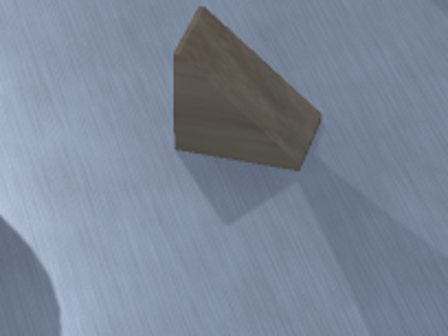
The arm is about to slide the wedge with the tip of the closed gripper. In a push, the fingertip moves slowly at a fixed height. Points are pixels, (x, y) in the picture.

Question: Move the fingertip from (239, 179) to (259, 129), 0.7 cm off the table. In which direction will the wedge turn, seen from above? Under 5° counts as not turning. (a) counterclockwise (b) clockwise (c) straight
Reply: a
